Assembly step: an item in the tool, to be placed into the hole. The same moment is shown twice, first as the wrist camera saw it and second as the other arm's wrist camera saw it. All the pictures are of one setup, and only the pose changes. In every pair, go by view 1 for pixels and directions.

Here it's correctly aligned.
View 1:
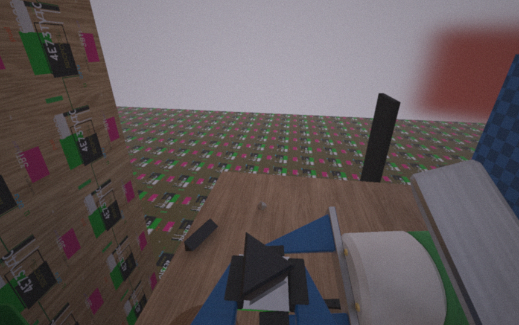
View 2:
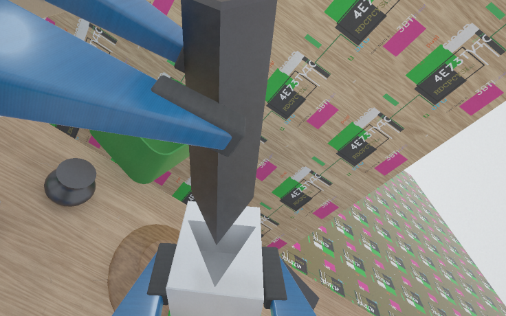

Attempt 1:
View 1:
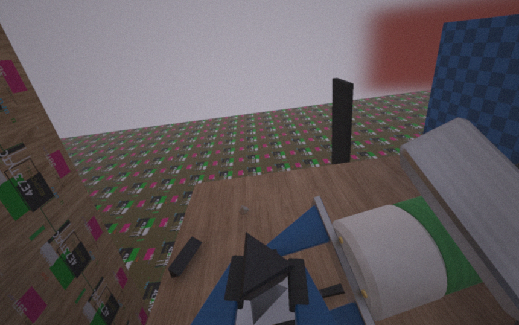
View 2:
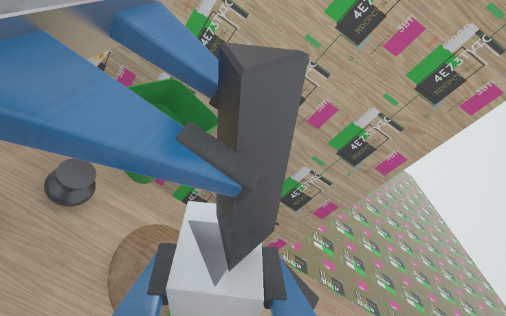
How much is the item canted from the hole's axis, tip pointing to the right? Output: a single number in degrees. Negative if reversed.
0
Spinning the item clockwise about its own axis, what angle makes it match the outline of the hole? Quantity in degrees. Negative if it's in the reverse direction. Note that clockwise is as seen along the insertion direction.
-14
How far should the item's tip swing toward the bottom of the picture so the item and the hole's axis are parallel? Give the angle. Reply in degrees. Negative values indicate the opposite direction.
0
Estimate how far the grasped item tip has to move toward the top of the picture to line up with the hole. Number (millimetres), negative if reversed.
-8
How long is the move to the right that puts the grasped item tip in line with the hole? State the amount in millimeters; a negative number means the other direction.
0
